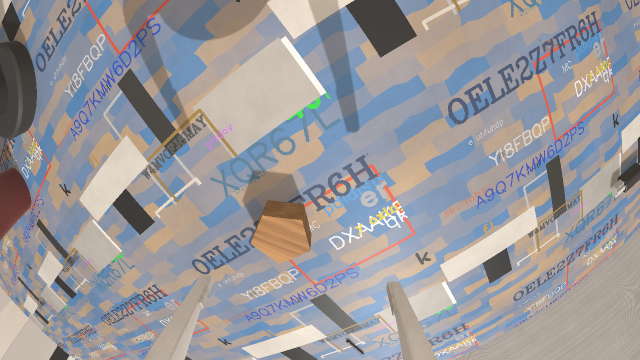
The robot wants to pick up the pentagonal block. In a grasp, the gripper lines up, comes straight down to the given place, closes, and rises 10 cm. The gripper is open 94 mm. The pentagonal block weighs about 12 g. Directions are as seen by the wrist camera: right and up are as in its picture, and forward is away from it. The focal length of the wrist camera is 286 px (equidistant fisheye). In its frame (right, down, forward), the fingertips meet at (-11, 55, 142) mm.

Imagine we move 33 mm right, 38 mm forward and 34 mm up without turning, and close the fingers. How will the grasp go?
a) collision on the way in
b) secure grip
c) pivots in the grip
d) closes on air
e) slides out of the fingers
a
